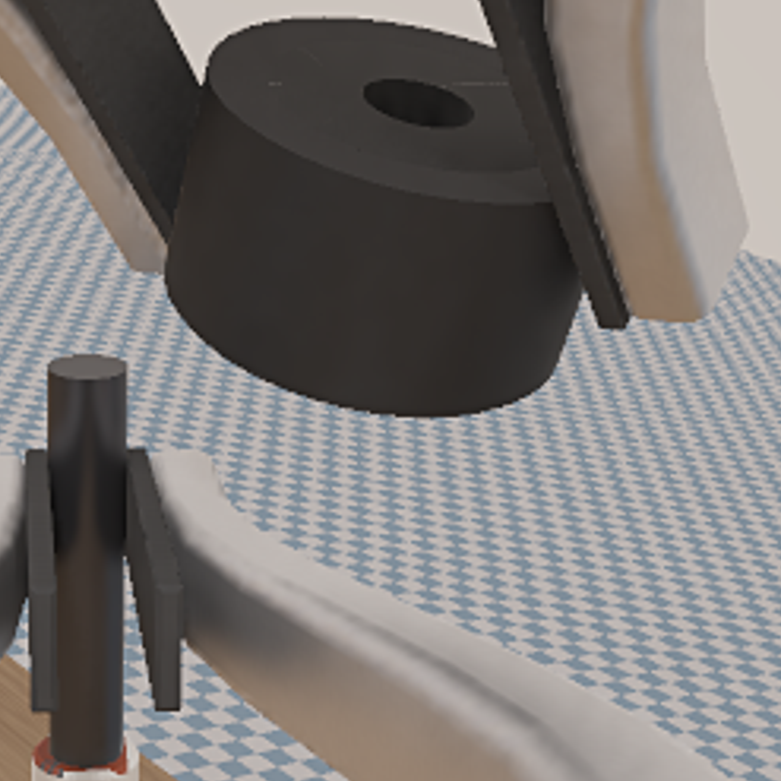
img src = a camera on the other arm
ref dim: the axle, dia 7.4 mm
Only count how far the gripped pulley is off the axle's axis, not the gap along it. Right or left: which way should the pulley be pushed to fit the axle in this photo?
It should be pushed to the left.
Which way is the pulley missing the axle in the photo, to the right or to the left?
It's missing it to the right.
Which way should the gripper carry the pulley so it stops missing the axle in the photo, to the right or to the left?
It should carry it to the left.
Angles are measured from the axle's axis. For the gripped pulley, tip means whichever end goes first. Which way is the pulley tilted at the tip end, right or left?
Left
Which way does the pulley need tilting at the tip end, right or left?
Right
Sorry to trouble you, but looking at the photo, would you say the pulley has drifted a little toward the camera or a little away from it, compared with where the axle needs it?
toward
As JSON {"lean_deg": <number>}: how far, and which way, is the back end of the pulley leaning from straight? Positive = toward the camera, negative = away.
{"lean_deg": 12}
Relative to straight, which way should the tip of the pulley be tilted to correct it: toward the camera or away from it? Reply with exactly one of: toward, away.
toward
